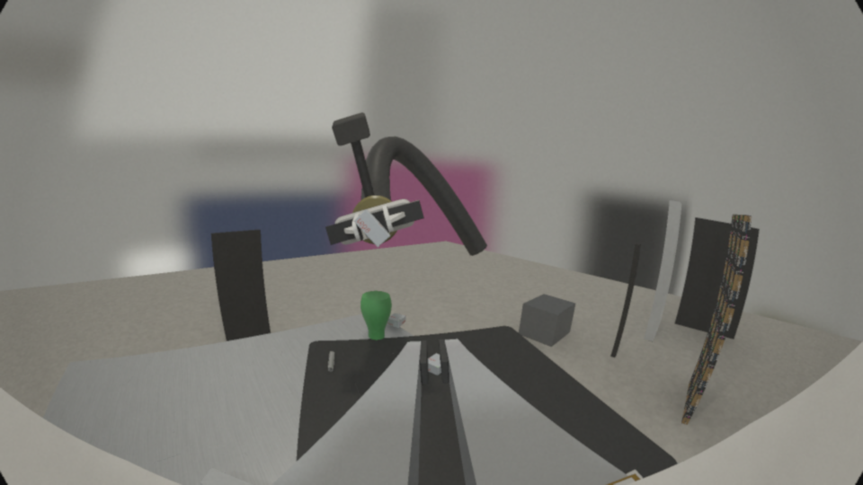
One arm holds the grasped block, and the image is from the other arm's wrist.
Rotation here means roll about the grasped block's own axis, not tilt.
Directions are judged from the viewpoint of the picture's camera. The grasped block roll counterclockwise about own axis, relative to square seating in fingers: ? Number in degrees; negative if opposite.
+27

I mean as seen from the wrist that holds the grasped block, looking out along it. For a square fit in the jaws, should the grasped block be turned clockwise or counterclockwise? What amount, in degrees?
counterclockwise, 27°
